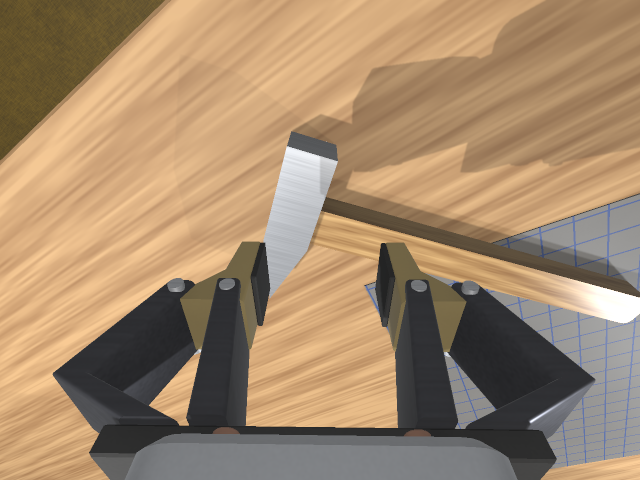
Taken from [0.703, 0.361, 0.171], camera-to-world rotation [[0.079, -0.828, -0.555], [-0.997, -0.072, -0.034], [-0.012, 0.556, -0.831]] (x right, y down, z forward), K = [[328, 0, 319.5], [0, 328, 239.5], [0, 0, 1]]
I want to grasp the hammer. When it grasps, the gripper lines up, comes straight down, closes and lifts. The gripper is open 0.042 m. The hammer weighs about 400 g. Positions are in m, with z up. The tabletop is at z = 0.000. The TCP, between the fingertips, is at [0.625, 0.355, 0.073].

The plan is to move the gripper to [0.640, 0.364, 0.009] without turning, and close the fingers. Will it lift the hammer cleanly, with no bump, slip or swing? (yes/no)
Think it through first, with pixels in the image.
Open fingertips: [267, 167] and [348, 167]
Their height above the table: 0.009 m
Way in: clear.
The fingers overlap it by 0.015 m from their tips.
Width at the pads: 0.030 m
Once gripped, the pads press on it head-on.
Weight: about 400 g
Center of mass: [322, 218], 0.030 m horizontally from the middle of where it's gripped
The pads can hold that.
Answer: yes

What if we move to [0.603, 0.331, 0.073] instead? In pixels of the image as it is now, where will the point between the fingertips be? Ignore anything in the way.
[374, 311]

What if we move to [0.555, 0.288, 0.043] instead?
[428, 337]

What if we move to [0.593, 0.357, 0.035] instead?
[314, 270]

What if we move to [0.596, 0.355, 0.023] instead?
[318, 252]

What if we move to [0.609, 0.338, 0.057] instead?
[357, 277]
